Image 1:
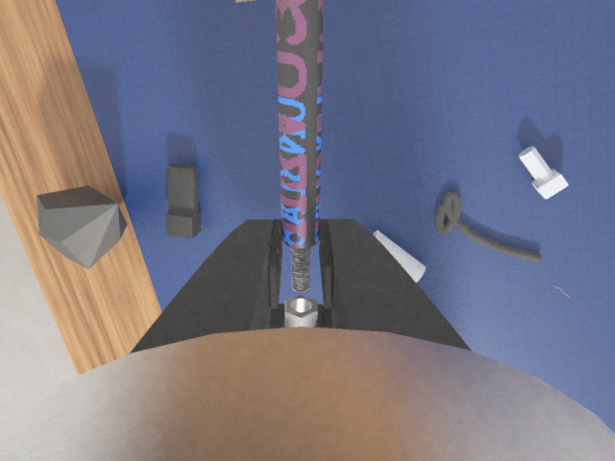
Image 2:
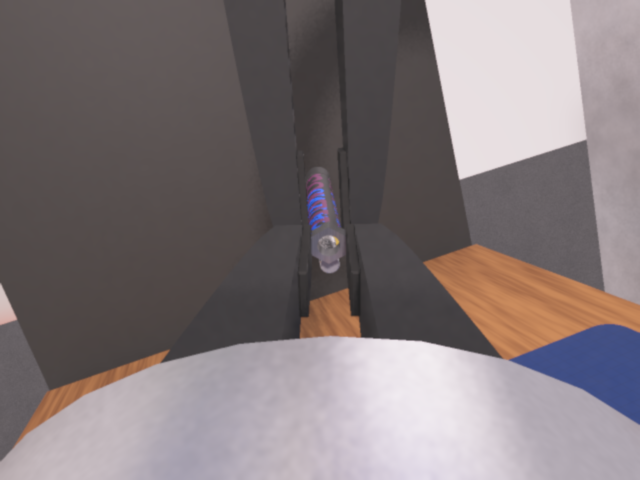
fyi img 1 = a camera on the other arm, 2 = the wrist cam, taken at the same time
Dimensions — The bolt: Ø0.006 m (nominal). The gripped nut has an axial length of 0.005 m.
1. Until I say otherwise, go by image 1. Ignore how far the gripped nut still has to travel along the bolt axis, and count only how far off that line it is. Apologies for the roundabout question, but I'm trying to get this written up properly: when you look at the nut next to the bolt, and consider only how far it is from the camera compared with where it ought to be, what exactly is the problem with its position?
It's too close to the camera

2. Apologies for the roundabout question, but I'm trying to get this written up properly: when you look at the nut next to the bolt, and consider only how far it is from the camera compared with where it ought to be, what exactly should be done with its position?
Move it farther from the camera

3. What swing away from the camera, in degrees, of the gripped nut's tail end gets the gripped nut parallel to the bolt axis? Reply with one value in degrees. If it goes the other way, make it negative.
0.0
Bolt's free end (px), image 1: [301, 287]
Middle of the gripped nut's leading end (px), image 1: [301, 305]
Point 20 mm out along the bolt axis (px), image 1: [301, 336]
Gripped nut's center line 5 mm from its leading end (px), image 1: [300, 318]
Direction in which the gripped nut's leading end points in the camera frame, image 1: [0.05, -0.88, -0.48]
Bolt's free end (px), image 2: [329, 264]
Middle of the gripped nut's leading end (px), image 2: [328, 238]
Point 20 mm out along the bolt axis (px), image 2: [334, 298]
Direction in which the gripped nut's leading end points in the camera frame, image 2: [0.01, -0.39, 0.92]
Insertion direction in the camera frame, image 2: [-0.04, -0.39, 0.92]
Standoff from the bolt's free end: 0.4 mm
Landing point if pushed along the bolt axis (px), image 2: [328, 238]
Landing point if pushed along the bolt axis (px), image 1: [301, 304]
